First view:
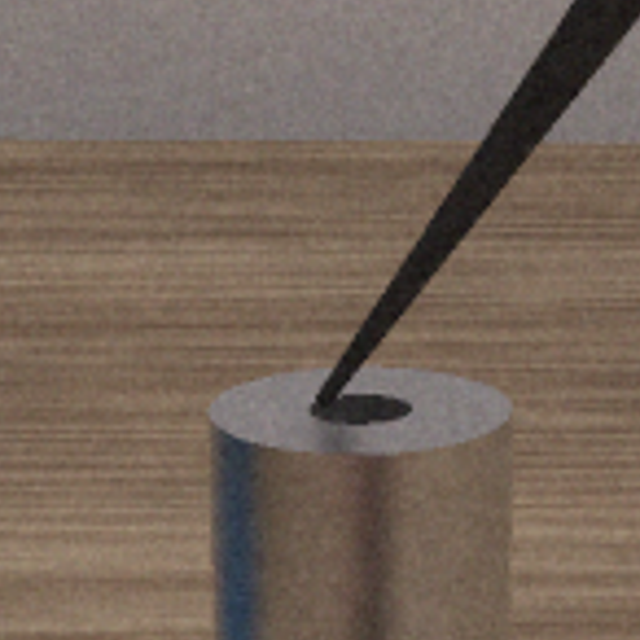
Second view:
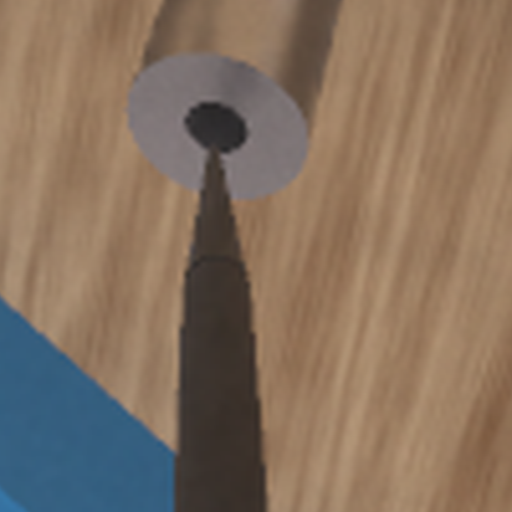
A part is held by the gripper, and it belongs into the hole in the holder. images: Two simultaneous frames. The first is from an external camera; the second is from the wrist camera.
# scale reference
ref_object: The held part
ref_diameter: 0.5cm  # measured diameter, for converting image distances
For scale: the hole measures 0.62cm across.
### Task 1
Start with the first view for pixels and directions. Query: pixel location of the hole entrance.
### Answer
(360, 409)
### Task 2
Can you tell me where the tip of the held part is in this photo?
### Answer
(321, 402)
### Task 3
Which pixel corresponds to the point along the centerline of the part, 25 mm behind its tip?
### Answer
(559, 73)
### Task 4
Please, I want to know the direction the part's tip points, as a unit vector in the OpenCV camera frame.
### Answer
[-0.54, 0.76, 0.36]
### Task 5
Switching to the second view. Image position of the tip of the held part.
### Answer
(213, 148)
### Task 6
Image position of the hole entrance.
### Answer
(216, 127)
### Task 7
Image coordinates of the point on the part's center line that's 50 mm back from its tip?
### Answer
(216, 308)
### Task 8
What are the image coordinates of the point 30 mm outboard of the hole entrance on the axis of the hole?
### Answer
(140, 393)
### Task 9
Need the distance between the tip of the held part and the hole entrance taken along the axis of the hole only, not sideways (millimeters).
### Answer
0.4 mm
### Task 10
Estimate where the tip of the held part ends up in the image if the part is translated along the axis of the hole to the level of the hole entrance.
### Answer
(214, 145)
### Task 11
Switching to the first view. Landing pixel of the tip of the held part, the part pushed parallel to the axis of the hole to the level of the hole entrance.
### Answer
(321, 409)
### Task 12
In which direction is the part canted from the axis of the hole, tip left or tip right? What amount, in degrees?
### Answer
Left, 34°
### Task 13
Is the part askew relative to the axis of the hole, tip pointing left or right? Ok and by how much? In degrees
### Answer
Left, 34°
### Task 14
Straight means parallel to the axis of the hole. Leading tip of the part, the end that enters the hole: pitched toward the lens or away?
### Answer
Away
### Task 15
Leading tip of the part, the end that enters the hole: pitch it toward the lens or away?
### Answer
Toward the lens
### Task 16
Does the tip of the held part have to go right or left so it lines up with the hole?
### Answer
Right
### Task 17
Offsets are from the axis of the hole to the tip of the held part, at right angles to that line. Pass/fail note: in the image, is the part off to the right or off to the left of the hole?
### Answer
Off to the left
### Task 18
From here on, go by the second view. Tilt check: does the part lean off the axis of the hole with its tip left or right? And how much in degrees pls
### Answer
Left, 4°
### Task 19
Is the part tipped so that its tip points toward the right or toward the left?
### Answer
Its tip points toward the left.
